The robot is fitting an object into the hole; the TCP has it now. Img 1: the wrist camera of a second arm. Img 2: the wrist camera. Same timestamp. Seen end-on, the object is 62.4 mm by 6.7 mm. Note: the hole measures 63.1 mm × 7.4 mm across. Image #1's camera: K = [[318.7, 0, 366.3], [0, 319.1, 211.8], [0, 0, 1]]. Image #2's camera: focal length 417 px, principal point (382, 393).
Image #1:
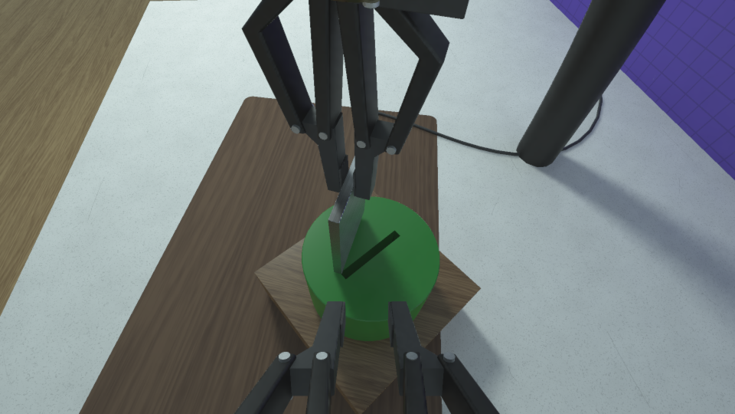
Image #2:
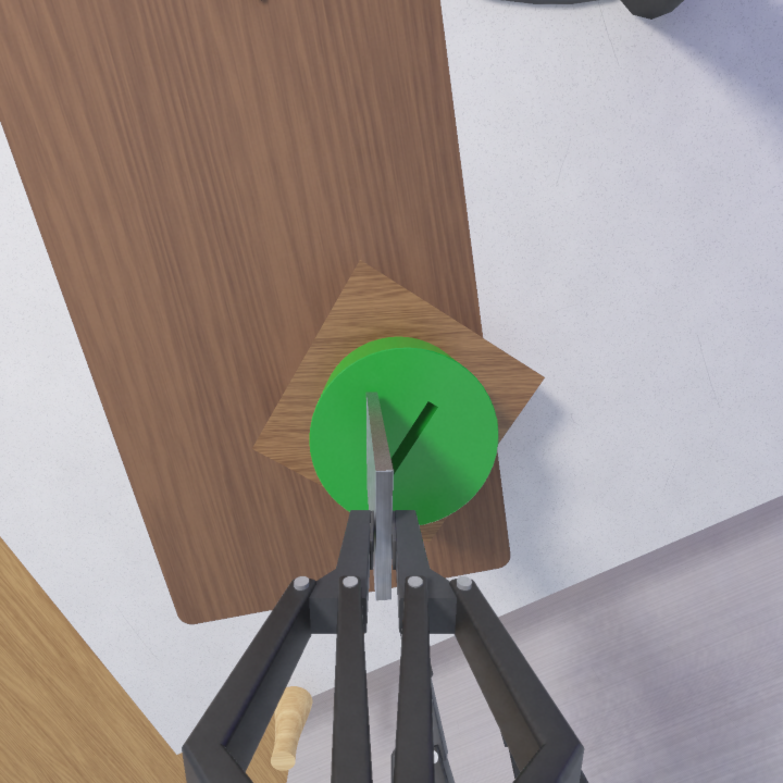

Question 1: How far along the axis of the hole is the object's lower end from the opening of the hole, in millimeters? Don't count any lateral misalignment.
3 mm

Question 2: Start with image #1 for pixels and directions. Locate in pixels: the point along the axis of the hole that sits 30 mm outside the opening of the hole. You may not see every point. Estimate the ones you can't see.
(373, 236)

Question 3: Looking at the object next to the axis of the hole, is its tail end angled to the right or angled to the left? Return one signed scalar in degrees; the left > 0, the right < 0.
-1

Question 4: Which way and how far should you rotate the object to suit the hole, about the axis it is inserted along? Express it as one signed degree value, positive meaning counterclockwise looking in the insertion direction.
-31°

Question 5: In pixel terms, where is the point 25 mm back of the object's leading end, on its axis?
(350, 227)

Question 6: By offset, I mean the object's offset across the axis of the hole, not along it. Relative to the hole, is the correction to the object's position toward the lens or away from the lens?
Toward the lens

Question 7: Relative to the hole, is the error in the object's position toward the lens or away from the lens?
Away from the lens

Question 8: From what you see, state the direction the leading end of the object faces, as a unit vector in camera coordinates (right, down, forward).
[-0.06, 0.47, 0.88]

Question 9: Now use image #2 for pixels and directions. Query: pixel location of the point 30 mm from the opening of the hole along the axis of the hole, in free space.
(410, 464)

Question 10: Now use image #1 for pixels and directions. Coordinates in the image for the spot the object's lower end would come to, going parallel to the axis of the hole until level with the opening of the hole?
(349, 241)

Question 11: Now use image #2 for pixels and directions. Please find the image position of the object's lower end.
(371, 440)

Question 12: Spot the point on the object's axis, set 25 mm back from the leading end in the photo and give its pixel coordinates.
(374, 459)

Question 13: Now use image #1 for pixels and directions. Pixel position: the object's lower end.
(349, 239)

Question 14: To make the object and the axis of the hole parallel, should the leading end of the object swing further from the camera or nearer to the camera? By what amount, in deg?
6 degrees nearer

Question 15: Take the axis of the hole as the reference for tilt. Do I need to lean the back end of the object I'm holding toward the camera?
No.

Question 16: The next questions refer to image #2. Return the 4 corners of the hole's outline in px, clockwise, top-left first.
(428, 401), (438, 407), (384, 488), (375, 483)

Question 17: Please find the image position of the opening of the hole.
(406, 445)

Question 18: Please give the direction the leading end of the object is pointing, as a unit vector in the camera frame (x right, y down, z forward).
[-0.08, -0.32, 0.94]

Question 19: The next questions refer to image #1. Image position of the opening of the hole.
(371, 253)

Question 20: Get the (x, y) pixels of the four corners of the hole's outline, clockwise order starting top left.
(340, 272), (394, 230), (400, 235), (345, 279)

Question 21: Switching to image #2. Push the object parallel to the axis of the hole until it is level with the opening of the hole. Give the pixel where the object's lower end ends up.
(371, 438)

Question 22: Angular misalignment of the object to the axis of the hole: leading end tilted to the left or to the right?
left

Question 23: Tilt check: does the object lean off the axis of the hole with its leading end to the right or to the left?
left

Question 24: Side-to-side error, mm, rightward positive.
-20 mm

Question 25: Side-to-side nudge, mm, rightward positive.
20 mm
